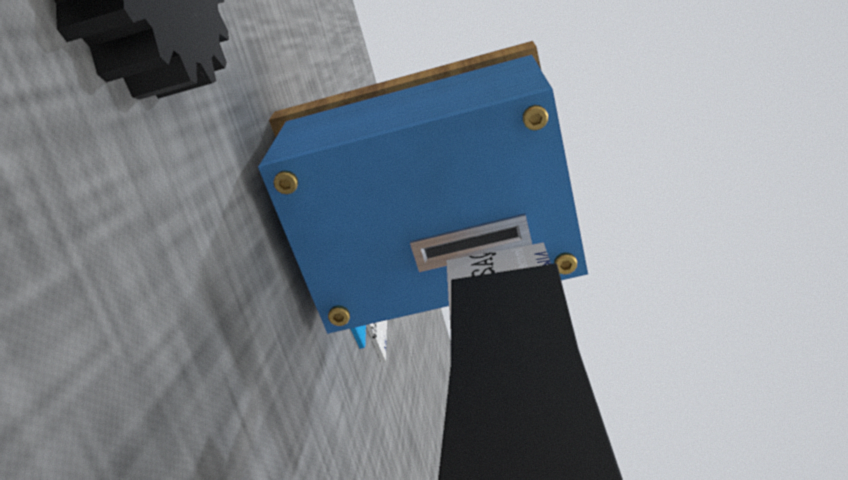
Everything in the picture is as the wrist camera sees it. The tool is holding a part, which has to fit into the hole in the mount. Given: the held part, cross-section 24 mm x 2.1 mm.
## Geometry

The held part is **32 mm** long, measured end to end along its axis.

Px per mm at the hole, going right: 3.8
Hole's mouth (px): (471, 244)
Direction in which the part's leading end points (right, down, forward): [0.01, -0.43, 0.90]

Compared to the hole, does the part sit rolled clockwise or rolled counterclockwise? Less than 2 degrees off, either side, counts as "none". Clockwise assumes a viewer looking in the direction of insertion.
Clockwise

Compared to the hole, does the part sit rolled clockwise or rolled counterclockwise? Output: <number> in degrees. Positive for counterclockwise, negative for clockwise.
-4
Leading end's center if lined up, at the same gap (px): (473, 266)
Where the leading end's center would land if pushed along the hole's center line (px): (491, 233)
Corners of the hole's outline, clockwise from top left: (424, 250), (516, 228), (518, 238), (427, 260)
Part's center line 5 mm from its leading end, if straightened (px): (497, 265)

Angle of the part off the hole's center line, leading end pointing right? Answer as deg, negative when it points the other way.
0
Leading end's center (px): (495, 254)
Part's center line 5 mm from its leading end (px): (497, 264)
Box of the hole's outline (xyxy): [424, 228, 518, 260]

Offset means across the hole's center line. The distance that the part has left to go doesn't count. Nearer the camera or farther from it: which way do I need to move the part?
Farther from it.

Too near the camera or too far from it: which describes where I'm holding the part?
Too near the camera.
